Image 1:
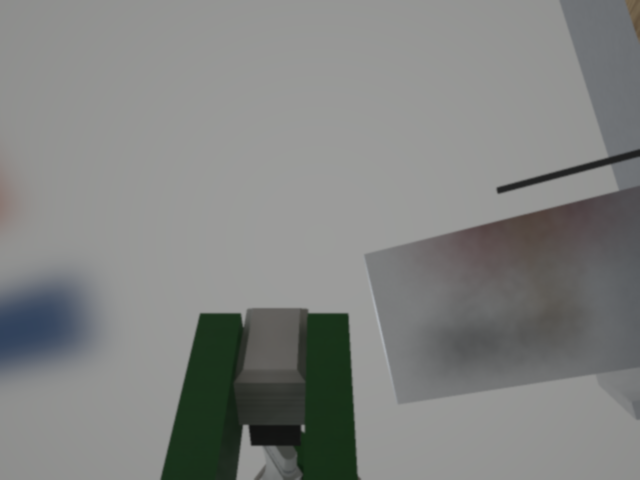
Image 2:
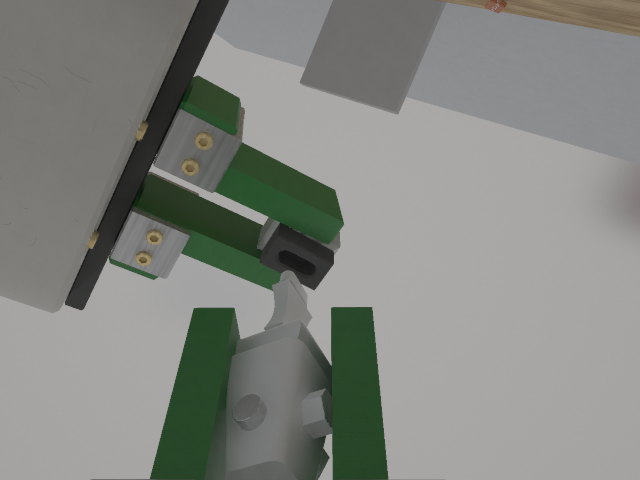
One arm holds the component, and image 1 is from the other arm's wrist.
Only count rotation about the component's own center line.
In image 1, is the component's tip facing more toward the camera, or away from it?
Toward
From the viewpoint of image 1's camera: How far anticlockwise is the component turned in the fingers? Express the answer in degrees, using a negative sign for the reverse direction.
-25
